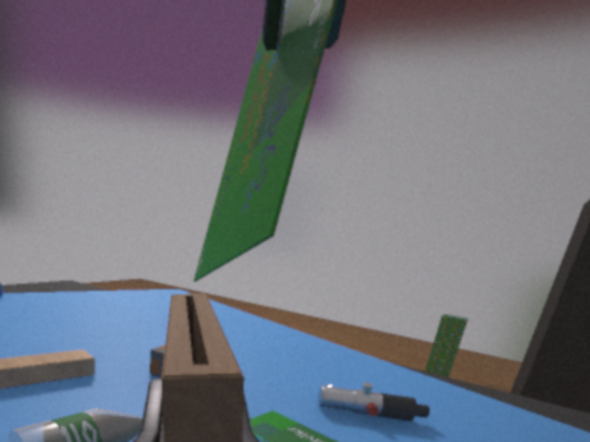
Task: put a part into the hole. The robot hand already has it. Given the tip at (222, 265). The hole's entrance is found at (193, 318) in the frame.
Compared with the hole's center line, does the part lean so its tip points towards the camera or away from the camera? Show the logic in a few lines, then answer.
If it were straight, the part would be seen about 86° from end-on
It's seen about 106° from end-on
Its back end leans 106 - 86 = 20° away from the camera, so its tip points towards the camera
So: Towards

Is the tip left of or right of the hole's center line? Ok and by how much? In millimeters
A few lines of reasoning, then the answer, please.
Tip at (222, 265), hole at (193, 318)
Gap along the axis ≈ 6.9 mm
Pushed straight in, it lands at (222, 293)
Its miss has a component of 29.1 px right
Scale that way ≈ 4.69 px/mm
Offset = 29.1 / 4.69 = 6.2 mm
So: 6.2 mm right

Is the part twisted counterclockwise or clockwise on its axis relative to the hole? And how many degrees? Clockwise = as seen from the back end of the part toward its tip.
11 degrees counterclockwise

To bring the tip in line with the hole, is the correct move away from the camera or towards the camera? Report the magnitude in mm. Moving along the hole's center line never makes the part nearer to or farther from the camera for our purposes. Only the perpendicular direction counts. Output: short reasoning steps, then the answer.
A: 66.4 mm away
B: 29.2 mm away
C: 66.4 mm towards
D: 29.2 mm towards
Tip at (222, 265), hole at (193, 318)
Gap along the axis ≈ 6.9 mm
Pushed straight in, it lands at (222, 293)
Its miss has a component of 23.1 px away from the camera
Scale that way ≈ 0.79 px/mm
Offset = 23.1 / 0.79 = 29.2 mm
So: D

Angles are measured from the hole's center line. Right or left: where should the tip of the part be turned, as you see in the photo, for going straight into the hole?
right

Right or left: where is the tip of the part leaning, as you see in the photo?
left

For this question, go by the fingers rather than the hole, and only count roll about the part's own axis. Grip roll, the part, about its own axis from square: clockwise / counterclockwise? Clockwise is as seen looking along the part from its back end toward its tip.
Counterclockwise

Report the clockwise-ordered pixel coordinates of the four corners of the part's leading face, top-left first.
(194, 280), (266, 237), (270, 239), (196, 281)

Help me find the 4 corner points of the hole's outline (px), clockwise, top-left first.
(185, 295), (193, 295), (208, 363), (192, 364)

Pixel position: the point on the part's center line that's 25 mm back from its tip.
(249, 166)

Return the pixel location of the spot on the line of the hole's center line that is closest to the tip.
(192, 279)
